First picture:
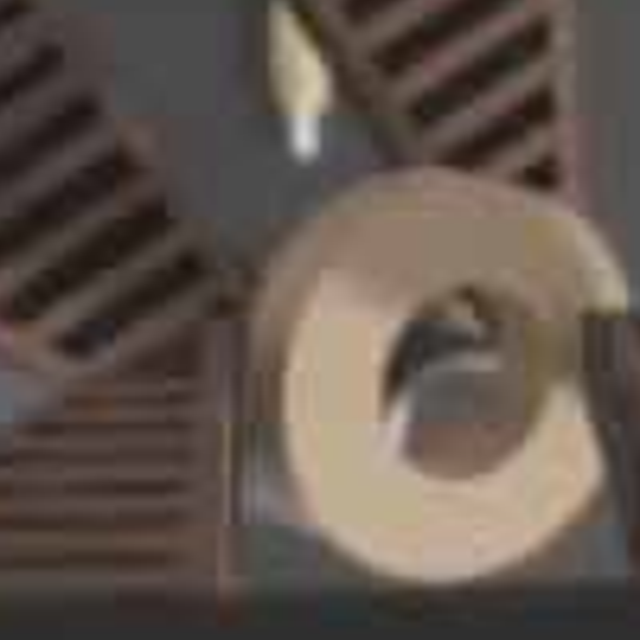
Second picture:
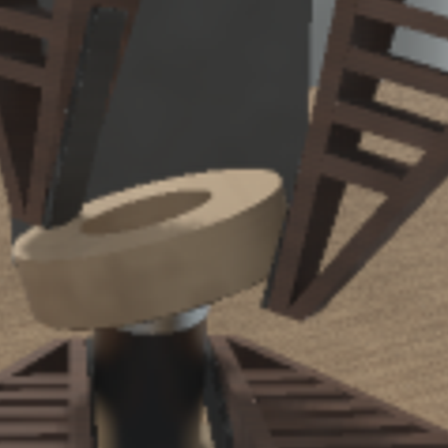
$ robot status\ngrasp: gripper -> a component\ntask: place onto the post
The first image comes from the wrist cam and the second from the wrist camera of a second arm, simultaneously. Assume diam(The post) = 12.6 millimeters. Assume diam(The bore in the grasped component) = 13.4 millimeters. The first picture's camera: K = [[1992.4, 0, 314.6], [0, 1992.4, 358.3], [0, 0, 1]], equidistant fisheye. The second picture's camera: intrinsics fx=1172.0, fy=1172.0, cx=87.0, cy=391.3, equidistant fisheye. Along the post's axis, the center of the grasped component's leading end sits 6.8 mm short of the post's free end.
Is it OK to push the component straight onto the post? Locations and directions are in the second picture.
Not yet. Swing the component's back end 16° right and 12° to the near side, pivoting on its leading end. Shift the component 1.3 mm left and 8.9 mm to the far side. Then guide it straight on.

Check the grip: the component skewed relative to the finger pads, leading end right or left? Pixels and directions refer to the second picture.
right
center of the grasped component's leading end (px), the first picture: [416, 362]
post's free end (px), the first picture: [471, 439]
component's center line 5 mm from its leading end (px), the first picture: [453, 377]
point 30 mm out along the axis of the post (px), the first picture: [572, 550]
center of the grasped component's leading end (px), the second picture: [163, 277]
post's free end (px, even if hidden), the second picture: [150, 295]
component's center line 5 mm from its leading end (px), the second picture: [150, 230]
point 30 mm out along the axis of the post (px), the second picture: [154, 25]
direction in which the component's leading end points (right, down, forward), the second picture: [0.27, 0.90, 0.34]
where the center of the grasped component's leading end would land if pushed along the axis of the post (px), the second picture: [162, 337]
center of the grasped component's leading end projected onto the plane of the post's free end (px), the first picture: [400, 345]

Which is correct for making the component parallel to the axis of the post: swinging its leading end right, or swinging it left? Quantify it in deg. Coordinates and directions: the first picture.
right, 20°
